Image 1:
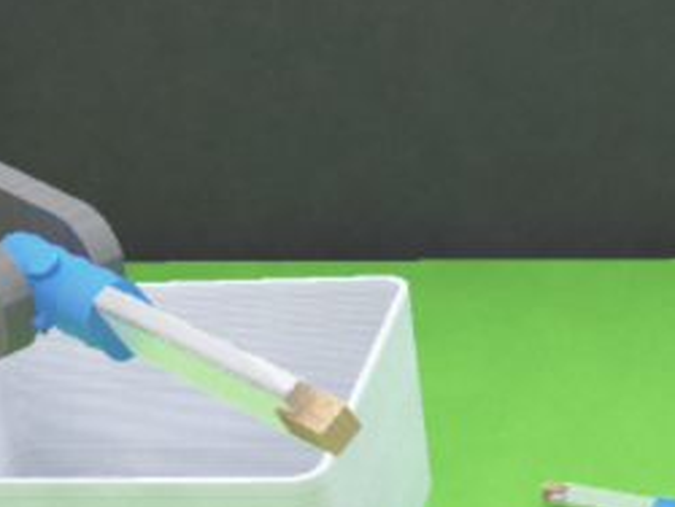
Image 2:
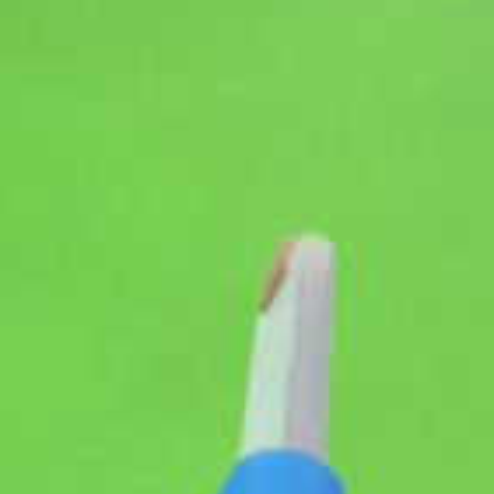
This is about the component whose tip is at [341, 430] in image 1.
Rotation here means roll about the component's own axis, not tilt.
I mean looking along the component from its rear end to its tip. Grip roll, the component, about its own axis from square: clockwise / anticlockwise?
Clockwise
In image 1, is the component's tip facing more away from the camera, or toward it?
Toward
